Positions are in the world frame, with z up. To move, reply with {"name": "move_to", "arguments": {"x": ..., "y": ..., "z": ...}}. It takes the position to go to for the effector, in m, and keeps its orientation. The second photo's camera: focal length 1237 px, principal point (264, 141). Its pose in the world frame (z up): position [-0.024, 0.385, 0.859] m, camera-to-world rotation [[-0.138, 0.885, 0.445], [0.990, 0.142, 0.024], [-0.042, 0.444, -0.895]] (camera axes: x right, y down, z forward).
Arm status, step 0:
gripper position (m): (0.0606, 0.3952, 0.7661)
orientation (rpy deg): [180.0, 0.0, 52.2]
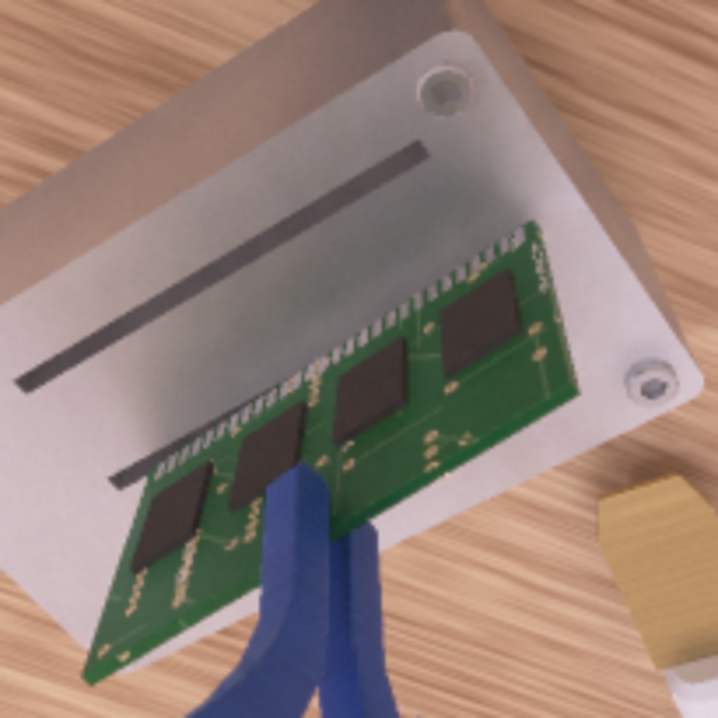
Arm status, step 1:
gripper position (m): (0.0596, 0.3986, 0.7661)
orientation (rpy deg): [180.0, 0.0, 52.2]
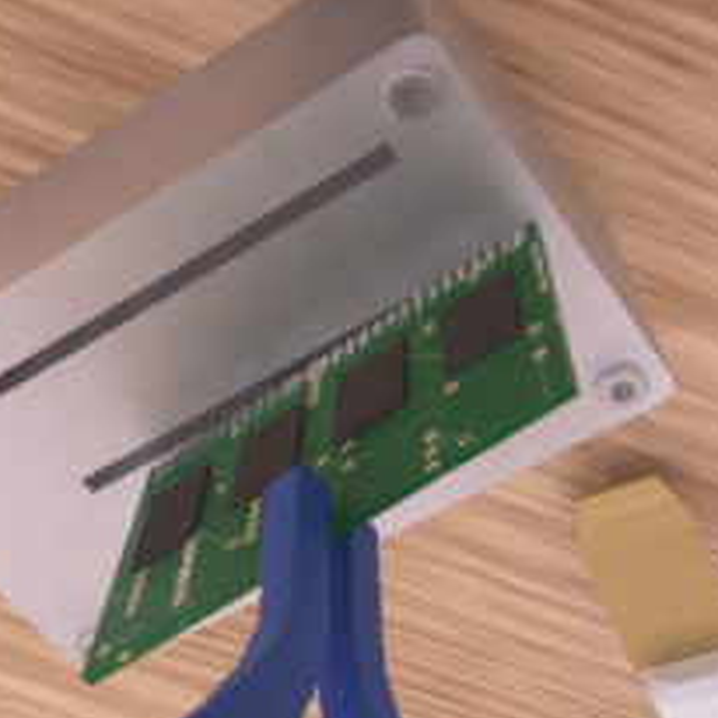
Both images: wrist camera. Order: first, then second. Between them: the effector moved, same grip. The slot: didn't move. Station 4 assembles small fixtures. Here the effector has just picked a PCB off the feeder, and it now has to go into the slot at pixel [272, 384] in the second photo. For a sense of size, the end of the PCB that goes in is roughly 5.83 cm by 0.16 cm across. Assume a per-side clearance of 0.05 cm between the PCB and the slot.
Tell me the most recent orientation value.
[180.0, 0.0, 52.2]

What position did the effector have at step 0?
(0.0606, 0.3952, 0.7661)

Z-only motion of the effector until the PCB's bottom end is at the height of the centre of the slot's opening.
{"name": "move_to", "arguments": {"x": 0.0596, "y": 0.3986, "z": 0.7652}}
